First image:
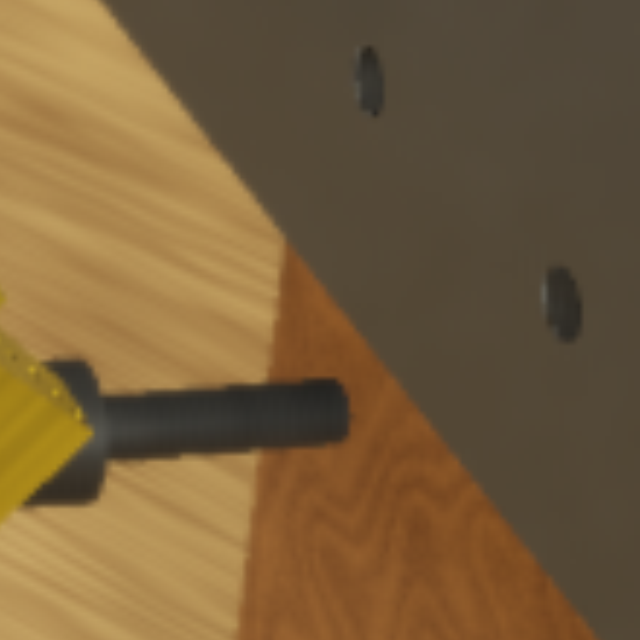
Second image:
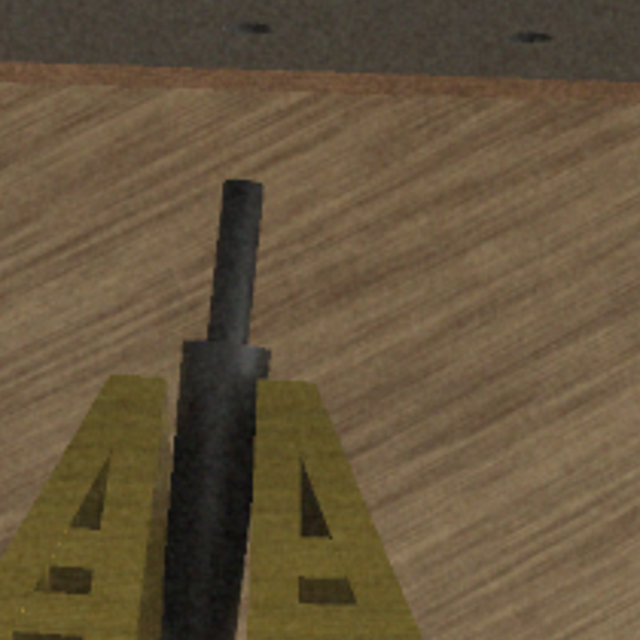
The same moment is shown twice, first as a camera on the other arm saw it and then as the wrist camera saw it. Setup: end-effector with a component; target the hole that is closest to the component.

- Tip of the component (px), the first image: [337, 411]
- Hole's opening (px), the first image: [561, 304]
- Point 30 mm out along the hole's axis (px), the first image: [24, 396]
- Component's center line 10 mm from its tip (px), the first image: [156, 425]
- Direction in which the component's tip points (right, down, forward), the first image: [0.94, -0.07, 0.33]
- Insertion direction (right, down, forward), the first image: [0.92, -0.17, 0.35]
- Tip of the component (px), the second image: [244, 183]
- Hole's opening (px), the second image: [247, 28]
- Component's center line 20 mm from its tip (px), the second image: [219, 418]
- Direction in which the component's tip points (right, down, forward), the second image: [0.10, -0.96, 0.27]
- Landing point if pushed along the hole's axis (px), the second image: [249, 41]
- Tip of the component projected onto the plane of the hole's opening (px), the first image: [549, 373]
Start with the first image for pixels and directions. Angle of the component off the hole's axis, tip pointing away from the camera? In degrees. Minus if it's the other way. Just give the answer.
-0.7
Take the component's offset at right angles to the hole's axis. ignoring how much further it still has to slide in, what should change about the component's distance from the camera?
make it closer
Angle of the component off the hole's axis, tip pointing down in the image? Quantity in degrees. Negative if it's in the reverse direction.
5.3
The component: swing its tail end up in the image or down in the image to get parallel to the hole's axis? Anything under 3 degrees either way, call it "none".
Down
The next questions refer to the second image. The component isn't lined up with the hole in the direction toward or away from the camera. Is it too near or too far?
Too far
